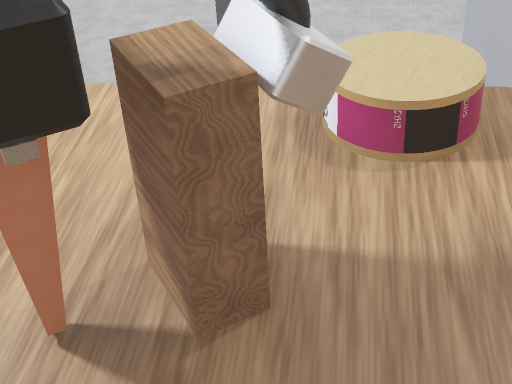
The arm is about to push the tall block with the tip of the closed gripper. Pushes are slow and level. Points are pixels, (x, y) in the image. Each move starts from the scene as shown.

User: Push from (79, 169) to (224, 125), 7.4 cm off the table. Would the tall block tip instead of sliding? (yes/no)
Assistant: yes

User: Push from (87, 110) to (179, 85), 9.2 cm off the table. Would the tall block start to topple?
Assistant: Yes
